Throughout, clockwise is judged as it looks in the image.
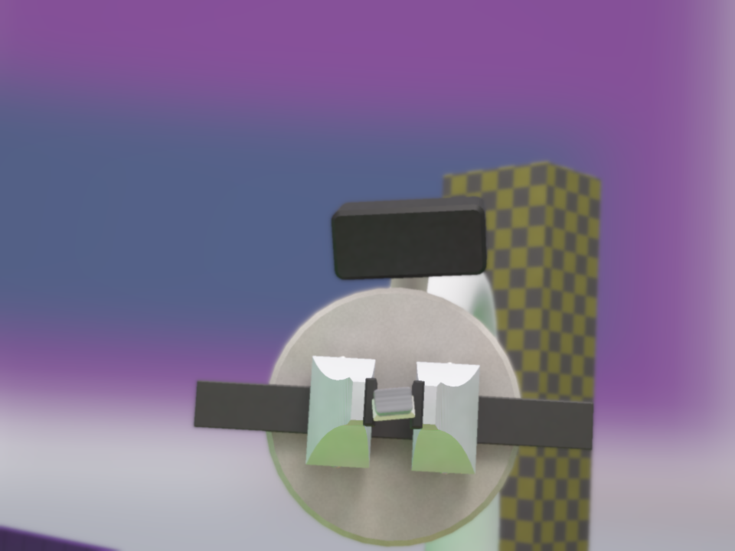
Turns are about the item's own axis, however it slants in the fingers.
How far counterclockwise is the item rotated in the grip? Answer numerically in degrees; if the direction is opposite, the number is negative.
8
